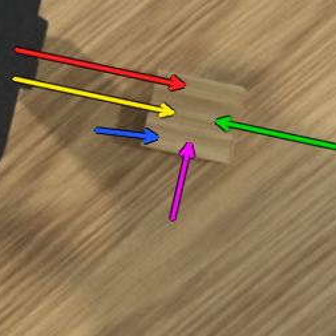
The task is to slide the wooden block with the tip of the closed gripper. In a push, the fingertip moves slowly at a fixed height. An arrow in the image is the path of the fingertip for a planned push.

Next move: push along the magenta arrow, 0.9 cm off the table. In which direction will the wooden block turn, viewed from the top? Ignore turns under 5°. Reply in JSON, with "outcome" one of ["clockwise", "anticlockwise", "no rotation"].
{"outcome": "no rotation"}
